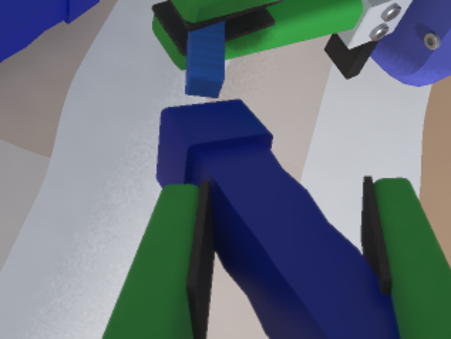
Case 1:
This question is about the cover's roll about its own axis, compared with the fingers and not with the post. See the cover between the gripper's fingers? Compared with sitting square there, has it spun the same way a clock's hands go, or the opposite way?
It has spun the same way as a clock's hands, by 11.7°.
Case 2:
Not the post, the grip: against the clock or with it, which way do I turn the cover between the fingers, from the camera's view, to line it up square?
against
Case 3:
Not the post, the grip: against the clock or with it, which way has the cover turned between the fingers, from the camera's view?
with
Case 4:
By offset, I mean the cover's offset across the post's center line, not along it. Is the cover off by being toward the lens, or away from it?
Away from the lens, 1.5 mm.
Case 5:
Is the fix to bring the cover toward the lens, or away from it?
Toward the lens, 1.5 mm.
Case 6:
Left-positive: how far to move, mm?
-0.7 mm
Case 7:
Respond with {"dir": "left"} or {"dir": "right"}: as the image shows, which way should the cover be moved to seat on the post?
{"dir": "right"}
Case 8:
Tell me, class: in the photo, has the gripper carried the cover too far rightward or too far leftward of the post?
It has carried it too far leftward.
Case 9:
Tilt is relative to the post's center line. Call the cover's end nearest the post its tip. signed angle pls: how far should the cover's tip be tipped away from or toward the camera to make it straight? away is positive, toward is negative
-25.1°
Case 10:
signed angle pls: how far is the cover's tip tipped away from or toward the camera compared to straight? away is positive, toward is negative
+25.1°
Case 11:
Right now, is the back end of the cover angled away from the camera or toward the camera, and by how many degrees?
Toward the camera, 25.1 degrees
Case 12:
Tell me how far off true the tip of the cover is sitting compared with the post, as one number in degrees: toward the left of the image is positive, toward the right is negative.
23.8°
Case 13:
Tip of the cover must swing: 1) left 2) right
2
